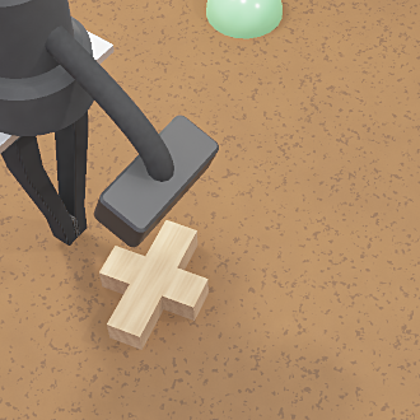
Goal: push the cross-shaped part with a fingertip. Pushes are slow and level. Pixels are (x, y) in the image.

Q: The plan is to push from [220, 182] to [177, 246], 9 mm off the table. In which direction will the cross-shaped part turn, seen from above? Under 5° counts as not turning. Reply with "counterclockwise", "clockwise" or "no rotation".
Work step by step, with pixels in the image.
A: In the image, it goes mostly down.
The center of mass is at [154, 282].
The push's line passes through the center of mass.
Pushing down, through the center of mass, slides it with almost no turn.
Answer: no rotation
